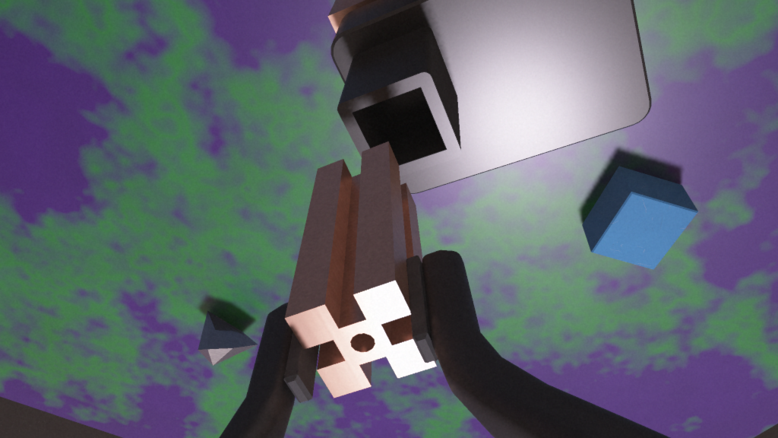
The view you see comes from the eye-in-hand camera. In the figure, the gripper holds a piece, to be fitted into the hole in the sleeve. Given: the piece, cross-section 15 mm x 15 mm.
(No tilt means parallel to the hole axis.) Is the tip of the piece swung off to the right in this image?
No.
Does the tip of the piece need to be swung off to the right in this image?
Yes.
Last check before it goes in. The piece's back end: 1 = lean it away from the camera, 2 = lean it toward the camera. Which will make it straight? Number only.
1
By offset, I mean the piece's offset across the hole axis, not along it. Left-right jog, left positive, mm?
-5.2 mm
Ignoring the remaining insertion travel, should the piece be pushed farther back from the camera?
No.
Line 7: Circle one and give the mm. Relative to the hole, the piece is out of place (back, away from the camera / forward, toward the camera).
Back, away from the camera, 2.2 mm
